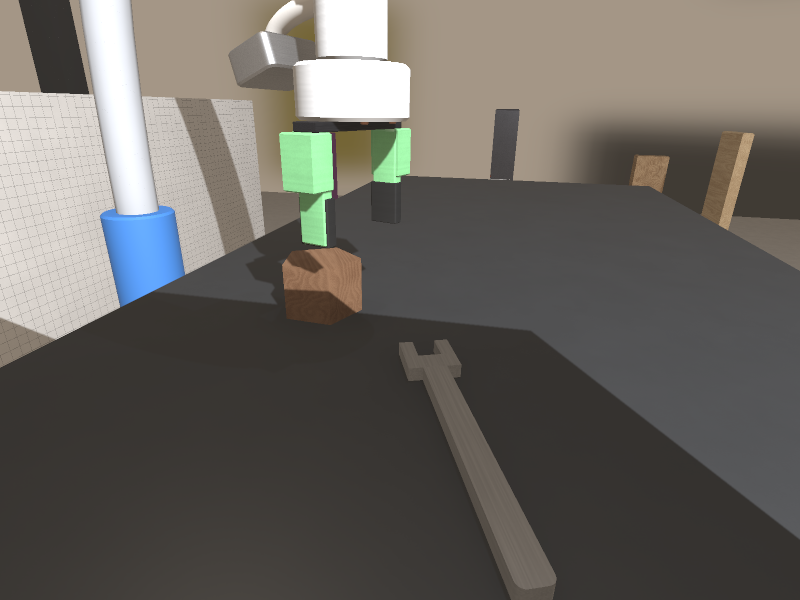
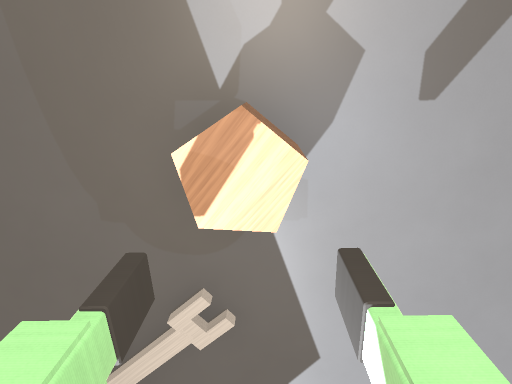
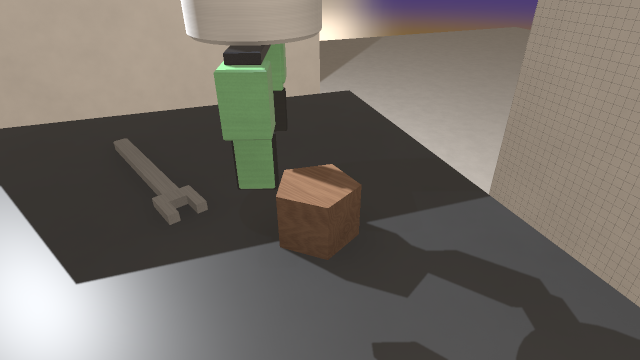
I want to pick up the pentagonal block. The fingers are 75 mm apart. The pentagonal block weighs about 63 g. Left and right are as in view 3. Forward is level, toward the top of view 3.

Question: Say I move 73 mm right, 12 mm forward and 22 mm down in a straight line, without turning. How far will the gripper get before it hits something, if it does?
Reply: All the way
